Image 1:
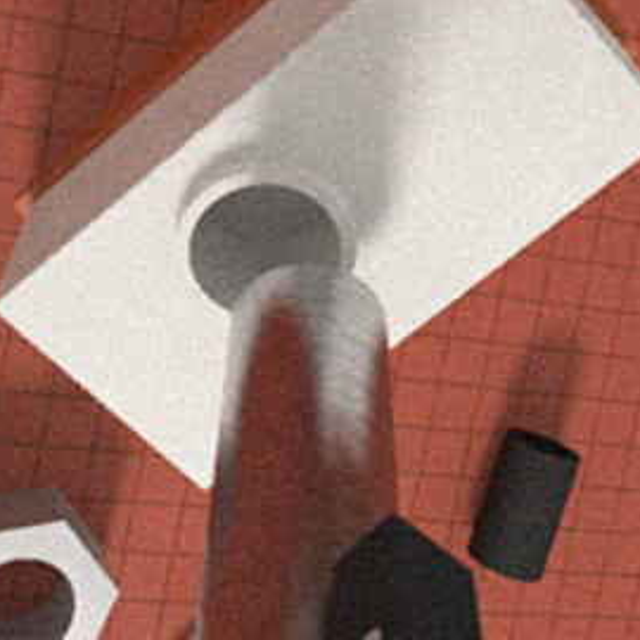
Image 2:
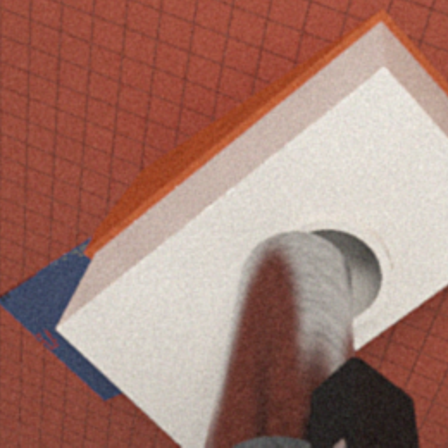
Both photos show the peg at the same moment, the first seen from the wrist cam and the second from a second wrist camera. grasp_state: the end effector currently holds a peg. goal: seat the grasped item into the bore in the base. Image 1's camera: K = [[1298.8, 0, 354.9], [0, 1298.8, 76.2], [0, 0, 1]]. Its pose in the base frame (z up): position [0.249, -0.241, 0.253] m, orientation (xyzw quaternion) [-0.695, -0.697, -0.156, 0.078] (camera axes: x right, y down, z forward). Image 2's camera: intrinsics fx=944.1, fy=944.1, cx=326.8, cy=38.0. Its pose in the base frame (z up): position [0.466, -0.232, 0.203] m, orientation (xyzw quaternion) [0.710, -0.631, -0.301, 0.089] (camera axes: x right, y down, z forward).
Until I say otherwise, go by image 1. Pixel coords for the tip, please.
(308, 329)
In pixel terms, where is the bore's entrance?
(265, 253)
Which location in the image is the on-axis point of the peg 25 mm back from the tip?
(306, 442)
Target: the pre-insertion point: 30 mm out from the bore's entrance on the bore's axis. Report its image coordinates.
(262, 359)
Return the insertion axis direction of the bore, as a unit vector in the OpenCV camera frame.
[-0.05, -0.37, 0.93]
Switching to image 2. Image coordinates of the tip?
(295, 283)
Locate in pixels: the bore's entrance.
(328, 277)
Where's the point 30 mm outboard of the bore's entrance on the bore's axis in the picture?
(323, 356)
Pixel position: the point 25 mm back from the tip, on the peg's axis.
(290, 343)
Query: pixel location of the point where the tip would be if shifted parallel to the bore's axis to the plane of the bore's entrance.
(299, 252)
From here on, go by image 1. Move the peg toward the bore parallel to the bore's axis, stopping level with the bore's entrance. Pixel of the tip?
(307, 285)
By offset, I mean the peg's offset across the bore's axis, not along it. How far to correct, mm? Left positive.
6.8 mm
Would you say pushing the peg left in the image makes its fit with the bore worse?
No
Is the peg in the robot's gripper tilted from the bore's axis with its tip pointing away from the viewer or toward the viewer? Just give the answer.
Toward
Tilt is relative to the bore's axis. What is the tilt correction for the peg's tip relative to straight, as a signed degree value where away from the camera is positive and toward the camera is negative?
+5°
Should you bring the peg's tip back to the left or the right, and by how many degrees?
The left, 2°
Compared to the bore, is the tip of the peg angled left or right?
Right.
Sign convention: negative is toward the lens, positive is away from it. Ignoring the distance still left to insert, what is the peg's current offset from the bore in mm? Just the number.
6.0
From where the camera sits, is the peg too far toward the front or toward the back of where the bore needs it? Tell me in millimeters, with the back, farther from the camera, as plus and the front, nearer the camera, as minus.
+6.0 mm
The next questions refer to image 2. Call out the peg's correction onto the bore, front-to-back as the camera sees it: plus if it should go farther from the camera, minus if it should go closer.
+5.6 mm
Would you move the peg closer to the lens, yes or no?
No
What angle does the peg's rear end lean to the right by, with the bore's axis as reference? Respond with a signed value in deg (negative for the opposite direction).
+1
